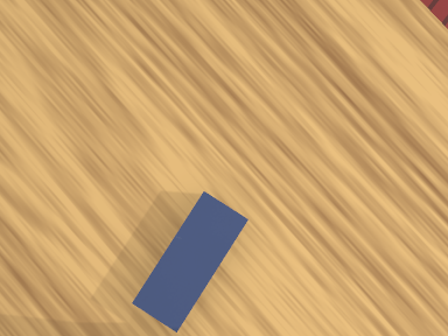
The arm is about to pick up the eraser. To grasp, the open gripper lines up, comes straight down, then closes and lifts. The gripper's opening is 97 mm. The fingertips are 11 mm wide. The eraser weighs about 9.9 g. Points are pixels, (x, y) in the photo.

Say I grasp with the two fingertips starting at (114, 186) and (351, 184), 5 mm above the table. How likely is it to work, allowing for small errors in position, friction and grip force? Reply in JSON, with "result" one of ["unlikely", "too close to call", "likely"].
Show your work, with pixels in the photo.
Way in: clear.
The fingers overlap it by 6 mm from their tips.
They only catch its edge, so the first finger pushes it aside.
Answer: {"result": "unlikely"}
